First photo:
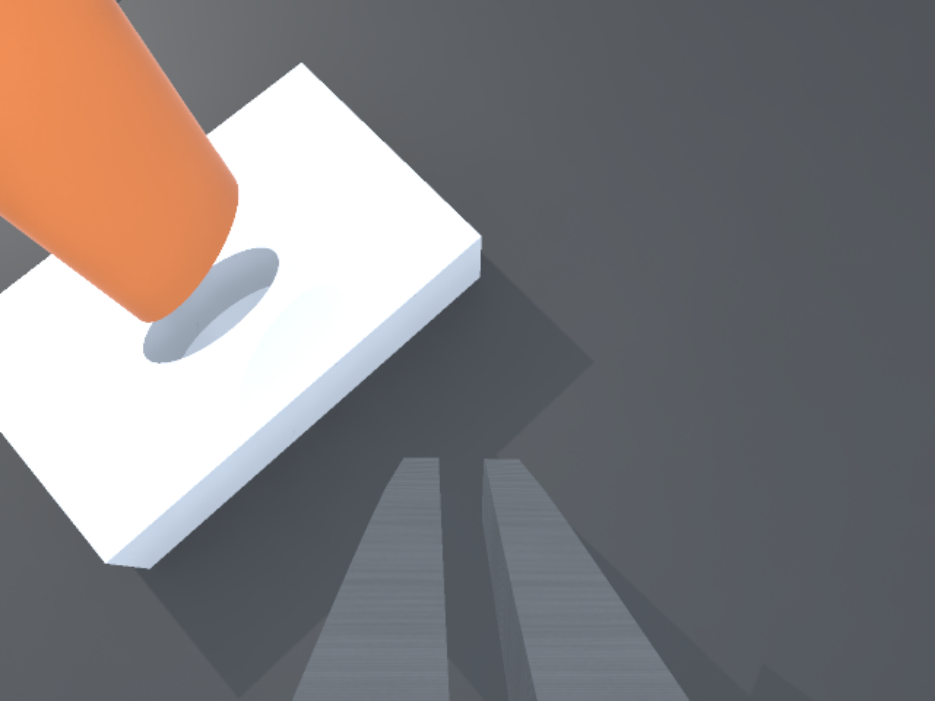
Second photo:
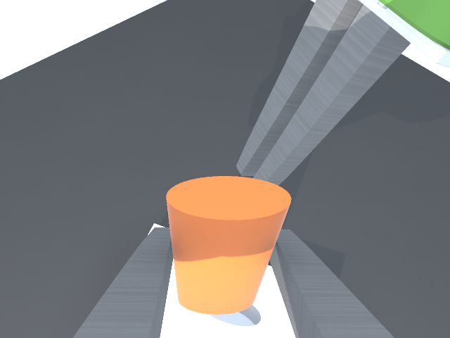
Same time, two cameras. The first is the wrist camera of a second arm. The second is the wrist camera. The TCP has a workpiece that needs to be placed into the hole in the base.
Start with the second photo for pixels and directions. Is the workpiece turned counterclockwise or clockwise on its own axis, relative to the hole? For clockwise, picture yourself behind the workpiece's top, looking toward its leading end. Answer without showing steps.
counterclockwise

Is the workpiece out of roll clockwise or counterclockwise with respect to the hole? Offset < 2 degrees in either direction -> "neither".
counterclockwise

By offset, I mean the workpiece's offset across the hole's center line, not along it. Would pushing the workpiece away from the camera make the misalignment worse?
No

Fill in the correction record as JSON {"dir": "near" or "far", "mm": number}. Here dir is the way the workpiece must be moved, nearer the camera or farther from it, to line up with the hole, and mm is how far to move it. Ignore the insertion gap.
{"dir": "far", "mm": 3.4}

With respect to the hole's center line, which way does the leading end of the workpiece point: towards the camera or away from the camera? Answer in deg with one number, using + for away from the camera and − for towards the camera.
3

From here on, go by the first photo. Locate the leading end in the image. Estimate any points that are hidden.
[186, 245]

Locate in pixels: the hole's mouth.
[212, 304]

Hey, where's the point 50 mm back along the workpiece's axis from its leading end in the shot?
[71, 121]

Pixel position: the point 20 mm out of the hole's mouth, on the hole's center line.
[185, 272]

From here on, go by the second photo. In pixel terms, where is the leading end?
[216, 299]

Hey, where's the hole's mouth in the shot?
[226, 306]

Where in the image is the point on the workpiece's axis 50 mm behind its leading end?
[220, 262]

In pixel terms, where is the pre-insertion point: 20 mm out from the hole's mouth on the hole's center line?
[227, 293]

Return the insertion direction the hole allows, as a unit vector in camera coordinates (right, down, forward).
[-0.03, 0.59, 0.81]

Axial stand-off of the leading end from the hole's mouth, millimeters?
20.0 mm

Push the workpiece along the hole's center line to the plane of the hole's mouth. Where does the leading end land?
[215, 312]

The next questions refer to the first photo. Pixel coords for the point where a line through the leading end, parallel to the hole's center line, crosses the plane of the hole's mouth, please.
[213, 279]
